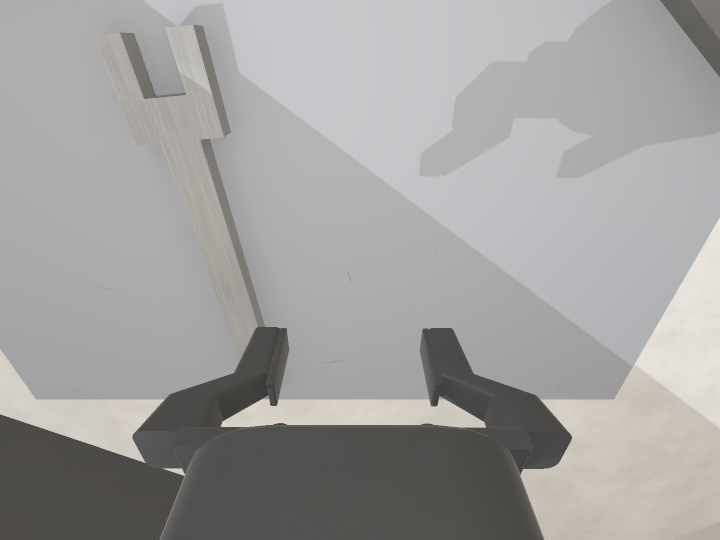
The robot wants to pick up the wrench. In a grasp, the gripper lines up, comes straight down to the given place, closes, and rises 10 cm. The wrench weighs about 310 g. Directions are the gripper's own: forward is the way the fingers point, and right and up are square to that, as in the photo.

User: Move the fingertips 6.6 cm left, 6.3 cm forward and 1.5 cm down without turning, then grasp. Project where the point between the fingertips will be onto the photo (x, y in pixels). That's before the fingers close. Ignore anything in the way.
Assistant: (232, 277)

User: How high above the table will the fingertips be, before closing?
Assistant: 0.5 cm

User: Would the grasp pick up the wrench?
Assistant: Yes.
